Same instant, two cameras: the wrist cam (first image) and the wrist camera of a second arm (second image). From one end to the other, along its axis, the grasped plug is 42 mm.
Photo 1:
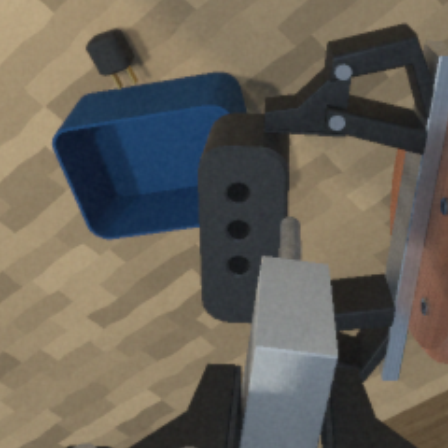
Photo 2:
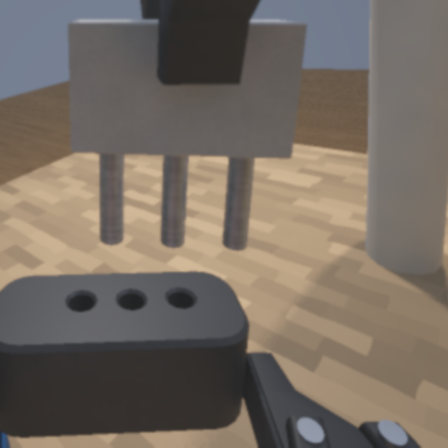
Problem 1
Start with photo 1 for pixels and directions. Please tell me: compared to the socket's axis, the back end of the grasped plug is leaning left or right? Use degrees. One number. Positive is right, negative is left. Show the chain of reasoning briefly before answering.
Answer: Leading end at x=283, y=268
30 mm back along its center line: x=281, y=375
If it were straight, that would be at x=279, y=375
The difference has a component of 1.5 px right
At about 5.34 px/mm, that's 1.5 / 5.34 = 0.3 mm
Its back end leans asin(0.3 / 30) = 1° that way, so its leading end points left
Final answer: 1

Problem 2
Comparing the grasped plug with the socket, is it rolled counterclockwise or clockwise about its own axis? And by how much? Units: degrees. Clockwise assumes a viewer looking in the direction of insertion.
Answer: 7° clockwise

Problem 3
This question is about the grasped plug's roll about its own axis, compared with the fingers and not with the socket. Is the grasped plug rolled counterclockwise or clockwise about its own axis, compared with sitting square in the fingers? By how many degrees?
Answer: 7° clockwise

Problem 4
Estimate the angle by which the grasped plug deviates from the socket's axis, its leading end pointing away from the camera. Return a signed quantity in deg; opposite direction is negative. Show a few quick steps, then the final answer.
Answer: If it were straight, the grasped plug would be seen about 39° from end-on
It's seen about 39° from end-on
Its back end leans 39 - 39 = 0°
Final answer: 0

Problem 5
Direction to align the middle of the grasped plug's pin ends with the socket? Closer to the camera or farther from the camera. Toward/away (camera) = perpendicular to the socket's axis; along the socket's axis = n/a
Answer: Farther
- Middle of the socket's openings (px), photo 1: x=238, y=231
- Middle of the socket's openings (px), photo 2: x=131, y=299
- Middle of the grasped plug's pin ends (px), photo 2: x=172, y=241
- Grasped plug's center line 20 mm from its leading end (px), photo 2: x=176, y=145
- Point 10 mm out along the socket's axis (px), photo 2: x=132, y=262
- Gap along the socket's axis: 23.2 mm
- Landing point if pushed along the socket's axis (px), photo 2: x=168, y=340
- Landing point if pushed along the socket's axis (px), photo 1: x=284, y=212
